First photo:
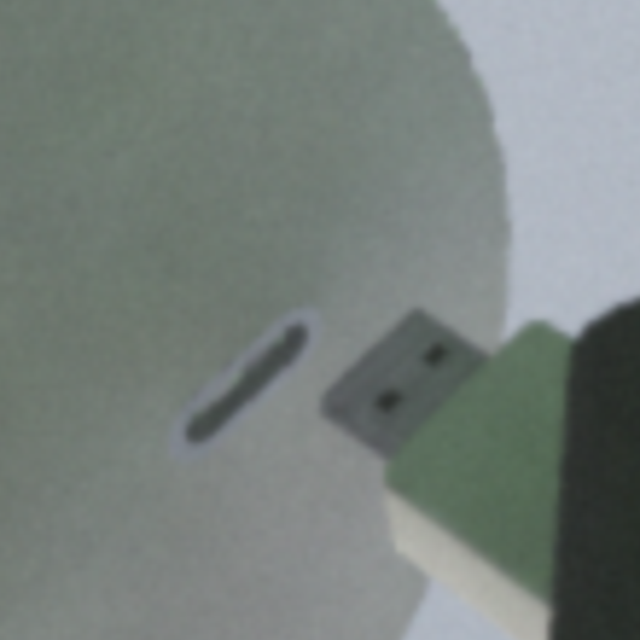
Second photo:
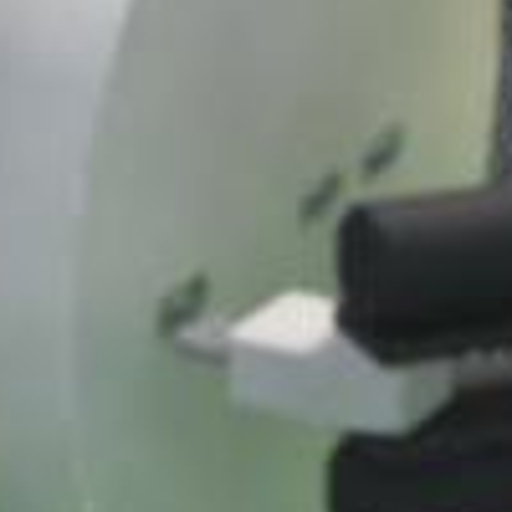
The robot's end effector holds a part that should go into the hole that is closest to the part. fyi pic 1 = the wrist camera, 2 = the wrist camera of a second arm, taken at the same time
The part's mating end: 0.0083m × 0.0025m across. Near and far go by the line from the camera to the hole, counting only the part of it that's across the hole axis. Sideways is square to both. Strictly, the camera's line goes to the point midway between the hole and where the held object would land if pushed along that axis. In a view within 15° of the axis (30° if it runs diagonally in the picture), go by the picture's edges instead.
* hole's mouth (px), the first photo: (247, 382)
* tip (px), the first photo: (370, 360)
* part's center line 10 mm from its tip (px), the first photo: (506, 455)
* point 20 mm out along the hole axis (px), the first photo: (517, 590)
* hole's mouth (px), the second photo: (182, 305)
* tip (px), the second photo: (195, 333)
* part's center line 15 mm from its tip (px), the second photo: (331, 363)
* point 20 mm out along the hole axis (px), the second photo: (362, 348)
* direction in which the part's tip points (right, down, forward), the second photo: [-0.87, -0.26, 0.43]
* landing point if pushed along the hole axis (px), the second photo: (156, 323)
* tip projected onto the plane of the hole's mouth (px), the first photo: (316, 321)
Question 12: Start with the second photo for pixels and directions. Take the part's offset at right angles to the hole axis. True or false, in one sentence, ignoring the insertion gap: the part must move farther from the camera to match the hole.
True, it must move farther from the camera.
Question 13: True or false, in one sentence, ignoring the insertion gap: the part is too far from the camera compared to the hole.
False, it is not too far from the camera.
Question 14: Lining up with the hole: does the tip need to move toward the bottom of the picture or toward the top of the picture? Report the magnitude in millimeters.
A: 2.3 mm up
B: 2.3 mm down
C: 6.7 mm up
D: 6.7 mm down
A
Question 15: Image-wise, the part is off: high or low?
Low
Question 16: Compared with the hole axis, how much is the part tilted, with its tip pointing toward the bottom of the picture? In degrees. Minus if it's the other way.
1
